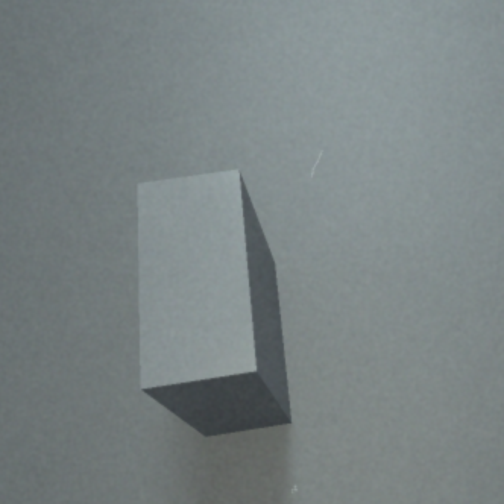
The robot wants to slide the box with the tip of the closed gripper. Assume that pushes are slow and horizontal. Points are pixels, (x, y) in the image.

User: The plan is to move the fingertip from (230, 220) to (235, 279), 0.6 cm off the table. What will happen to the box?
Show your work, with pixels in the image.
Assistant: In the image, it goes mostly down.
The center of mass is at (221, 313). Projected to the push's height, it's at (240, 341).
The push's line passes through the center of mass.
Pushing down, through the center of mass, slides it with almost no turn.
Answer: It slides along with almost no turn.
